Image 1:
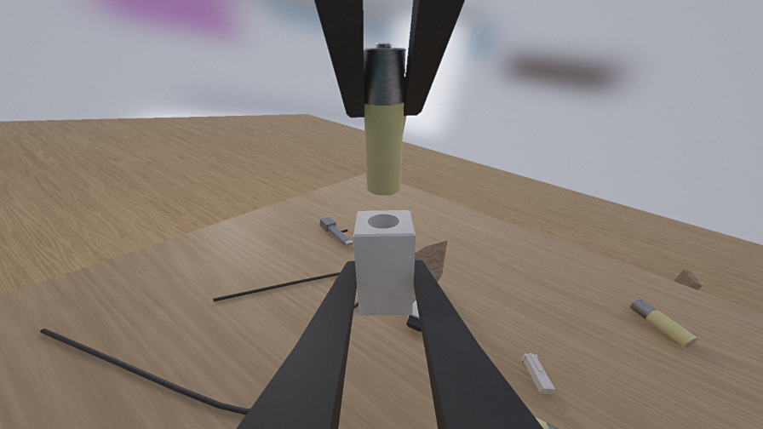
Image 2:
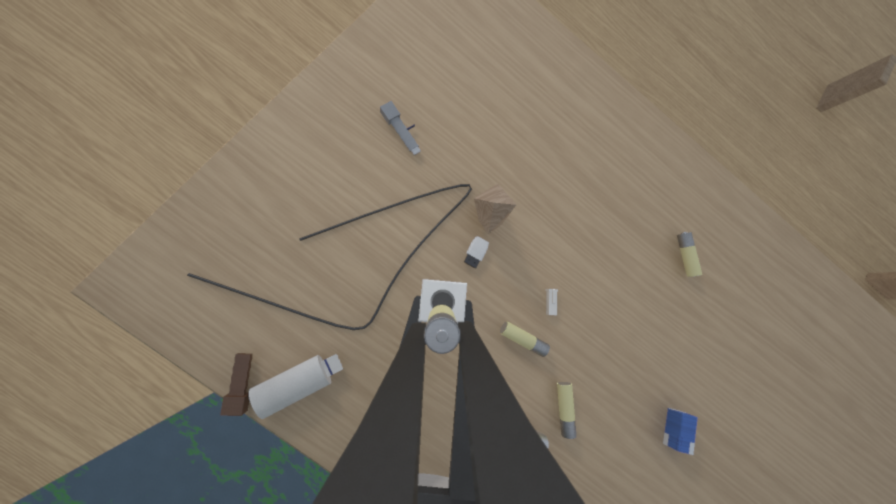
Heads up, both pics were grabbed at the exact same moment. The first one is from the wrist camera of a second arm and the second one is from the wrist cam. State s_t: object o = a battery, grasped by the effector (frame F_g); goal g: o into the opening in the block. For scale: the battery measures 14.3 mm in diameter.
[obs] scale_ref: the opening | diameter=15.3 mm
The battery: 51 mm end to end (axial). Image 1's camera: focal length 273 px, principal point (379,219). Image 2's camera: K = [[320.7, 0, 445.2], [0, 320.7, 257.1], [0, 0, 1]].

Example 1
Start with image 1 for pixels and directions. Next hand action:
Tilt the battery's back end 6° further from the camera, pivoting on its tip. Move the battery 9.3 mm further from the camera. Then push it straight in.
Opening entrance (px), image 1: (383,221)
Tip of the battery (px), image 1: (383,188)
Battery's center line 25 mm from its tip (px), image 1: (383,127)
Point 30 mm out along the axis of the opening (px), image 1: (382,159)
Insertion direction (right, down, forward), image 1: [0.02, 0.89, 0.45]
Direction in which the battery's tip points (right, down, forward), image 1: [0.01, 0.84, 0.55]
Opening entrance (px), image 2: (442,301)
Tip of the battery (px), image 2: (441,318)
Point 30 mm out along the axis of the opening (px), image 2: (442,300)
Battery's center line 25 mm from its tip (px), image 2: (441,325)
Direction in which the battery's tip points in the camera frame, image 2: [-0.02, 0.05, 1.00]
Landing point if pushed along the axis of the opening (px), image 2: (441,317)
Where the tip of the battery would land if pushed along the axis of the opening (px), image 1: (384,230)
